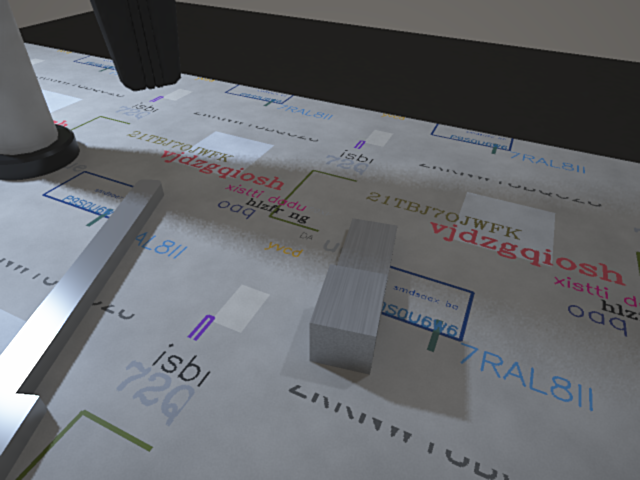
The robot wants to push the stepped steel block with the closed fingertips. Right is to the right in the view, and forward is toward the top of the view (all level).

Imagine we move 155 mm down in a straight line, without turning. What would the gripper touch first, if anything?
Nothing
